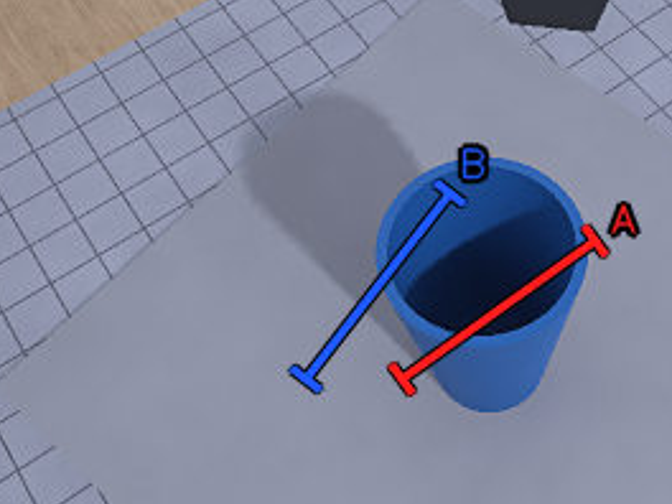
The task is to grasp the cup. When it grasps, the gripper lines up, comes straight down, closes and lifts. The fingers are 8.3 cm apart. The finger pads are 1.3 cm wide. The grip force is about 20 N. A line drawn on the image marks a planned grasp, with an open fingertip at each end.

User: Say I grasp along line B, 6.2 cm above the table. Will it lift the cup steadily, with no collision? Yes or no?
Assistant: No
